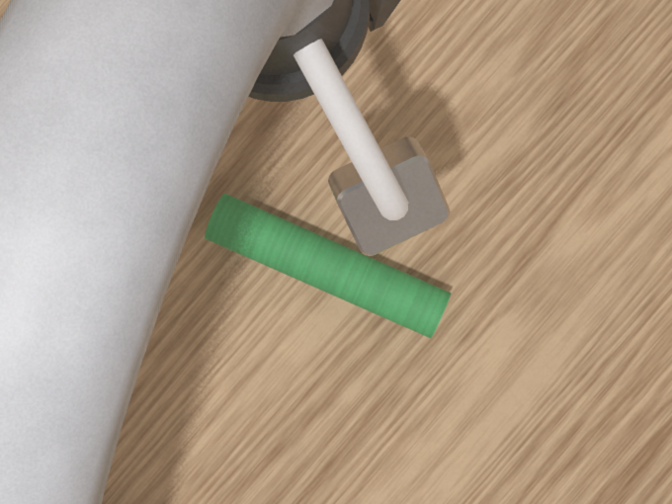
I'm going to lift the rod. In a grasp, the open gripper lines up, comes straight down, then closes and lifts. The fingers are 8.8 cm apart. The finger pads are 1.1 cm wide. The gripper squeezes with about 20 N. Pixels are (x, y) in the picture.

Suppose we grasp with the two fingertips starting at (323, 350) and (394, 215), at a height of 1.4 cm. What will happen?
It's held firmly, and lifts cleanly.
